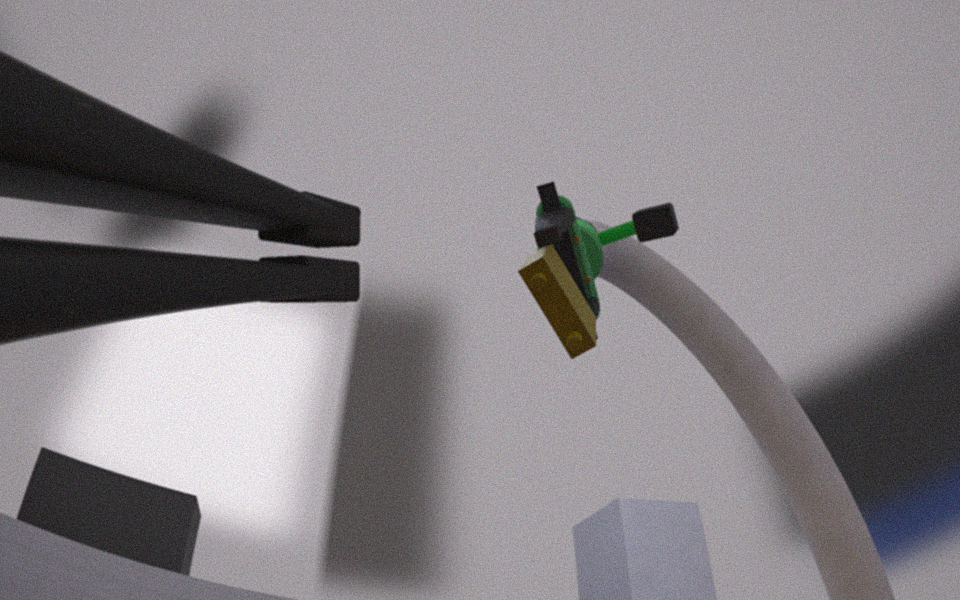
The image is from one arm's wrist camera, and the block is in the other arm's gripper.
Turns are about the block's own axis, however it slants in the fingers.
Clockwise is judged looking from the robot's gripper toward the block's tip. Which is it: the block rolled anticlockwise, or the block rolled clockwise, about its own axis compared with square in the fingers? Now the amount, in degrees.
15° clockwise

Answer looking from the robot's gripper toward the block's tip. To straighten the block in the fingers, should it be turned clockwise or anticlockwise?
anticlockwise

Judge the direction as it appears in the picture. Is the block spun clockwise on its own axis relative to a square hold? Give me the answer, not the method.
no

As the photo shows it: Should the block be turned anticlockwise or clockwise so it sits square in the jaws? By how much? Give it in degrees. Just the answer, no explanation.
15° clockwise
